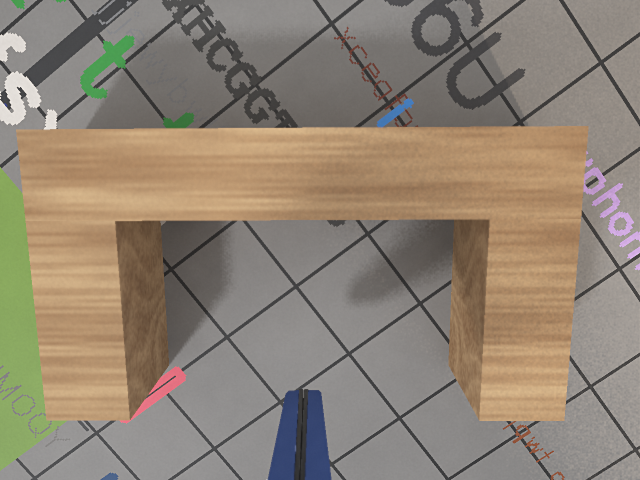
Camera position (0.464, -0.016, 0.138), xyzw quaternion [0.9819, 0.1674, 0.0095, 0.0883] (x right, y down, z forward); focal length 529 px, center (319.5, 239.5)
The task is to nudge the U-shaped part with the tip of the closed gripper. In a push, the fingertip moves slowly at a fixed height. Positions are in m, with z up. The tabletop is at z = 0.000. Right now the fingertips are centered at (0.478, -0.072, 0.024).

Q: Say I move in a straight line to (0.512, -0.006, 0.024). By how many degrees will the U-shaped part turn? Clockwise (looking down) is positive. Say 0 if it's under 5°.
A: -13
